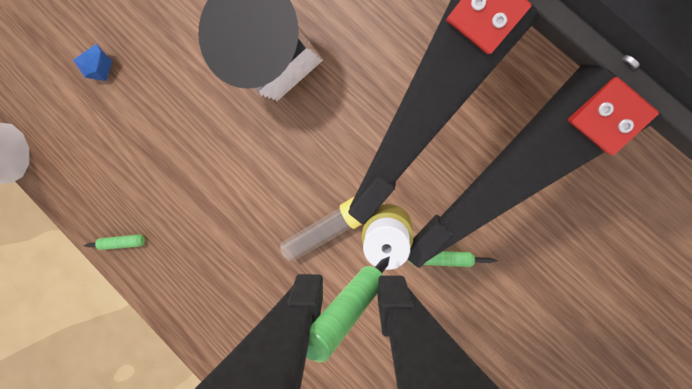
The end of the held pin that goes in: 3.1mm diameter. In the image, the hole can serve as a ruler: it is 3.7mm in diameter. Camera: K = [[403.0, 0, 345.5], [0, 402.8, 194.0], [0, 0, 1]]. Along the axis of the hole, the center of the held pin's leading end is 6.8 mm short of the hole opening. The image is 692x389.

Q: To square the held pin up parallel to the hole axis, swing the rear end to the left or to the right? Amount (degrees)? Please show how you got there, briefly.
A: Leading end at [389, 256]
50 mm back along its center line: [312, 350]
If it were straight, that would be at [385, 350]
The difference has a component of 75.2 px to the left
At about 4.33 px/mm, that's 75.2 / 4.33 = 17.4 mm
Its rear end leans asin(17.4 / 50) = 20° that way, so its leading end points to the right
Answer: right, 20°
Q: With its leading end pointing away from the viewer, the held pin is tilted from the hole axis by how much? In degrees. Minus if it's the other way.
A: -5
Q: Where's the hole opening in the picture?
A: [386, 248]
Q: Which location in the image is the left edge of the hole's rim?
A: [381, 248]
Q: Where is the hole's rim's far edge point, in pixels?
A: [386, 253]
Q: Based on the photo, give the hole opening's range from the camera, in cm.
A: 14.6 cm
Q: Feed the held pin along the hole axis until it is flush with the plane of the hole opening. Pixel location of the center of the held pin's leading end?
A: [389, 248]
